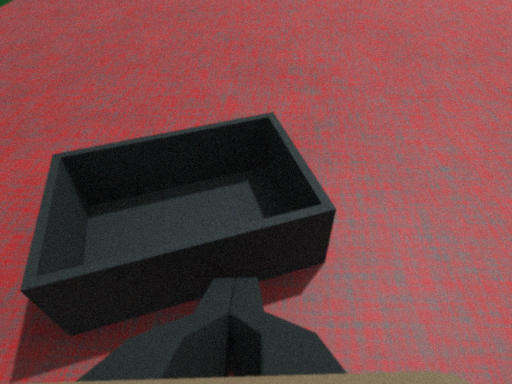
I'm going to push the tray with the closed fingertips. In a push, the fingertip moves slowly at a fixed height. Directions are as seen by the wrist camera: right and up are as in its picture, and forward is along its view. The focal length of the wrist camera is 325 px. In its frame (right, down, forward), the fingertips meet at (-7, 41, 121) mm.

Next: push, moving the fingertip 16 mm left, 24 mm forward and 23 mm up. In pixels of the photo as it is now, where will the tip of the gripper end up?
(203, 232)

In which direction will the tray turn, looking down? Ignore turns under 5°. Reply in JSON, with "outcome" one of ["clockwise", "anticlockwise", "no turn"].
{"outcome": "no turn"}

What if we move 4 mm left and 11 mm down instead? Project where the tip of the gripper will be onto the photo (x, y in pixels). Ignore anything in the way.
(226, 330)
